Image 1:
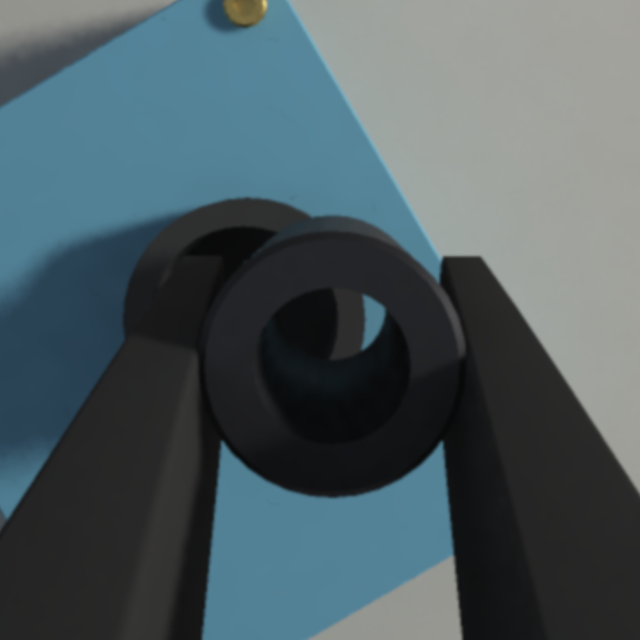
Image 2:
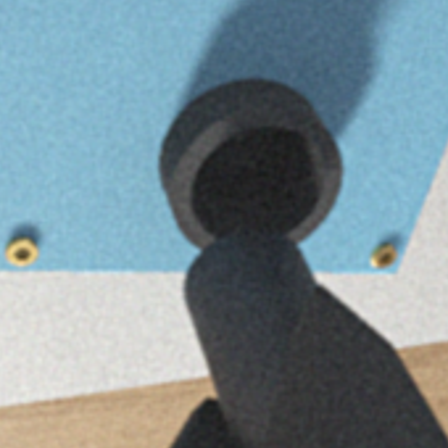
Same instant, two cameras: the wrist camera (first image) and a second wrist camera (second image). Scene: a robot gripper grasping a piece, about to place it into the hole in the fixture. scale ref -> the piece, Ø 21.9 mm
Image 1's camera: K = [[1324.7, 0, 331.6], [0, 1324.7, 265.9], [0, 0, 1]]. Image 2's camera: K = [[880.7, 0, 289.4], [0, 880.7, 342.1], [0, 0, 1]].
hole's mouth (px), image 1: [244, 320]
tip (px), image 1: [332, 306]
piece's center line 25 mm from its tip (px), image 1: [332, 330]
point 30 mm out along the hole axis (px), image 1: [225, 349]
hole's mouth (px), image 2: [258, 189]
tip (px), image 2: [245, 281]
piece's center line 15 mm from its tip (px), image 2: [270, 340]
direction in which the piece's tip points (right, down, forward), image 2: [-0.30, -0.67, 0.68]
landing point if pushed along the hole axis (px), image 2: [228, 241]
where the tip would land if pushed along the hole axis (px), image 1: [332, 298]

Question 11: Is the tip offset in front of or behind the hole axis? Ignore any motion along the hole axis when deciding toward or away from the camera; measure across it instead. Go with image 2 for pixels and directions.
behind

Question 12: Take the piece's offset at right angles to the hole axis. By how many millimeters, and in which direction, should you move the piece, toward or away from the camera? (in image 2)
8 mm toward the camera

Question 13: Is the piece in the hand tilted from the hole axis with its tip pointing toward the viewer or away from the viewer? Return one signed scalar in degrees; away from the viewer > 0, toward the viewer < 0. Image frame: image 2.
0

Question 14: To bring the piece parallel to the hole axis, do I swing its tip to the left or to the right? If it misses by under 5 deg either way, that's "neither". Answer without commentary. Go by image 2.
neither
